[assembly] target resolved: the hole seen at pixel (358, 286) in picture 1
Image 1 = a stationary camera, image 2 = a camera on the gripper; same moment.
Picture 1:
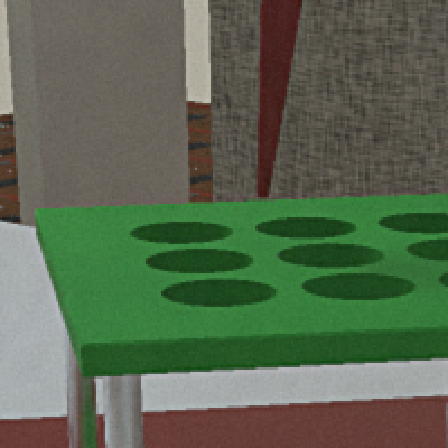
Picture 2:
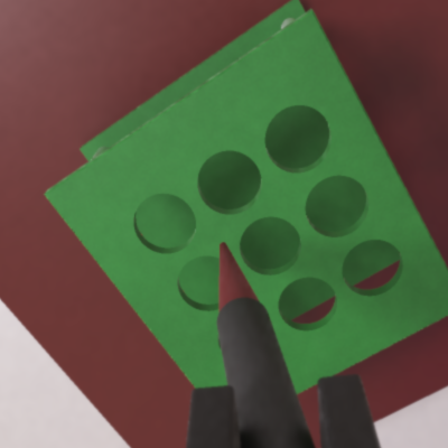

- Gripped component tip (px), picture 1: (262, 196)
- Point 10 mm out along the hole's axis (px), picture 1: (359, 211)
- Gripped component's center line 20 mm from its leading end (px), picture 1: (276, 53)
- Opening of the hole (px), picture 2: (307, 304)
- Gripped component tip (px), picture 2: (223, 245)
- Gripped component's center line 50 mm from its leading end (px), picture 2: (244, 325)
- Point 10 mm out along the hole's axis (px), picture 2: (311, 321)
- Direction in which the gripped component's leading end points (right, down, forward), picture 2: [-0.09, -0.45, 0.89]
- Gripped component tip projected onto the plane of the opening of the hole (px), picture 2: (223, 235)
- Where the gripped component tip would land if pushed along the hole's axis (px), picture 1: (263, 244)
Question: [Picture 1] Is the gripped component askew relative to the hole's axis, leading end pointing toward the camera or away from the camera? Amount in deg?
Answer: Toward, 1 degree
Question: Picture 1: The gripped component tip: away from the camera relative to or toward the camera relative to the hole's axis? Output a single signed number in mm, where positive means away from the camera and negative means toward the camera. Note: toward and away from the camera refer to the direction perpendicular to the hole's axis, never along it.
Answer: +26.3
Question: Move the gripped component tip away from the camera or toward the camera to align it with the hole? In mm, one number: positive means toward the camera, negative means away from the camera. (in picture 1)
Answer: +26.3
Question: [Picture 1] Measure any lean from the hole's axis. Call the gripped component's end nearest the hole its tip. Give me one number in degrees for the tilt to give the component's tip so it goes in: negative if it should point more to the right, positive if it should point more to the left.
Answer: -6°
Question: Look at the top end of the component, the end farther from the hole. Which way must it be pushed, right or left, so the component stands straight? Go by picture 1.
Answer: Left
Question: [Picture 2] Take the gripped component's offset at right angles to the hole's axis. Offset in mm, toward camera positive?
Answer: 21.6 mm
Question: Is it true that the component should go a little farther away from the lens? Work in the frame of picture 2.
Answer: Yes
